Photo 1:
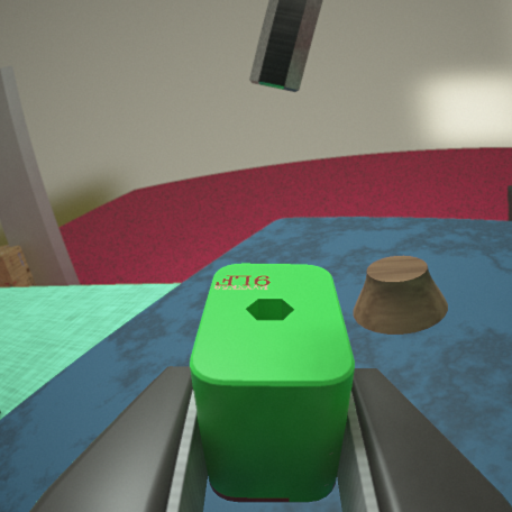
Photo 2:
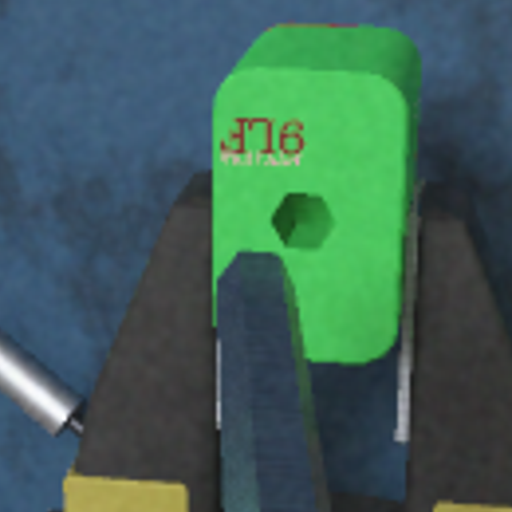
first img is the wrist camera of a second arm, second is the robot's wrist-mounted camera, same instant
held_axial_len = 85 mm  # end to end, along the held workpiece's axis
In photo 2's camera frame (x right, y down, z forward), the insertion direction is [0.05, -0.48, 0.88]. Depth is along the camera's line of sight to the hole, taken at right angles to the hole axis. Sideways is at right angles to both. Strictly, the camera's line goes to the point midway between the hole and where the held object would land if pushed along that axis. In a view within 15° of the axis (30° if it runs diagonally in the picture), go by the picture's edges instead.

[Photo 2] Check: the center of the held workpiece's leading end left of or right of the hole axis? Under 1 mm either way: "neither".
Left
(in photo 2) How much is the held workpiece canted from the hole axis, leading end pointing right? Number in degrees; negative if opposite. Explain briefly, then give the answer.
Leading end at [255, 282]
30 mm back along its center line: [270, 434]
If it were straight, that would be at [191, 430]
The difference has a component of 73.8 px right
At about 13.52 px/mm, that's 73.8 / 13.52 = 5.5 mm
Its rear end leans asin(5.5 / 30) = 11° that way, so its leading end points left
So: -11
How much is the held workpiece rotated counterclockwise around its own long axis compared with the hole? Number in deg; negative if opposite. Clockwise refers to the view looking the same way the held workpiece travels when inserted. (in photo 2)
-6
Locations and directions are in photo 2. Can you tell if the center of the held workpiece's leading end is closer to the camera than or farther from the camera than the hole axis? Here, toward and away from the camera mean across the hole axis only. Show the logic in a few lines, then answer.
Photo 2: leading end at [255, 282], hole at [303, 221]
Photo 1: leading end at [273, 87], hole at [269, 309]
Let g be the gap along the axis, d the offset away from photo 2's camera, and s the offset to the right in photo 2
s ≈ -2.1 mm
In photo 2 it looks 6.8 mm out along the axis: 0.35 g + 0.94 d + 0.02 s = 6.8
In photo 1 it looks 31.4 mm out along the axis: 0.86 g - 0.47 d - 0.18 s = 31.4
Solving: g = 33.3 mm, d = -5.1 mm
So: Closer
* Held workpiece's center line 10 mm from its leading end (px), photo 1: [289, 22]
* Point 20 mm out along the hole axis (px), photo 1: [271, 183]
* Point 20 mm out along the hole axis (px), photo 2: [277, 285]
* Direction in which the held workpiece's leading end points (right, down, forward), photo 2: [-0.14, -0.49, 0.86]
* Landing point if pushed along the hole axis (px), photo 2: [302, 176]
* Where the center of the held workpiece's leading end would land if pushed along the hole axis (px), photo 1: [269, 292]
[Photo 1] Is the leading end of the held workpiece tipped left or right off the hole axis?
Left
